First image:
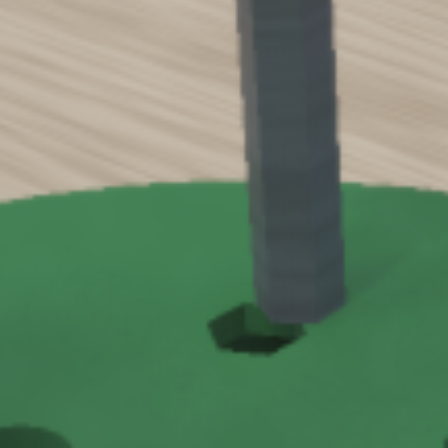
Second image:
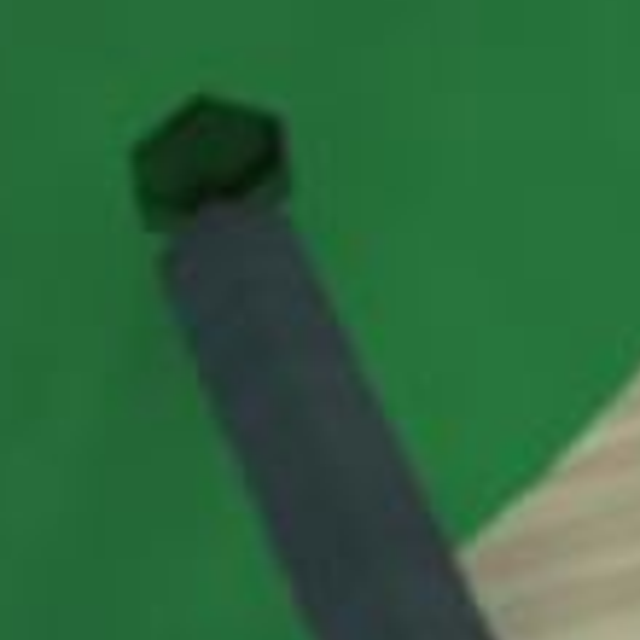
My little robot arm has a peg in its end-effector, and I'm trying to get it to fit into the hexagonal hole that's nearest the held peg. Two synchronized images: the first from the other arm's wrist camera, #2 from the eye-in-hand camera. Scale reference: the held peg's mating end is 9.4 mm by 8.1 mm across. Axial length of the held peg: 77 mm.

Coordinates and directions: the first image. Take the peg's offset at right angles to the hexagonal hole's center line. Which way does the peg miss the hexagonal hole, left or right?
right

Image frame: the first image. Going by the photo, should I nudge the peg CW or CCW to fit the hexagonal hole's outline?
Nudge it 6.7° CW.

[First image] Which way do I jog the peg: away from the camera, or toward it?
toward

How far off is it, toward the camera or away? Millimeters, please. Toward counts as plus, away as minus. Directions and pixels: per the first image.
-4.4 mm

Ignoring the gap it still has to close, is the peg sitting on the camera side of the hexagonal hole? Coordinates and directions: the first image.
No
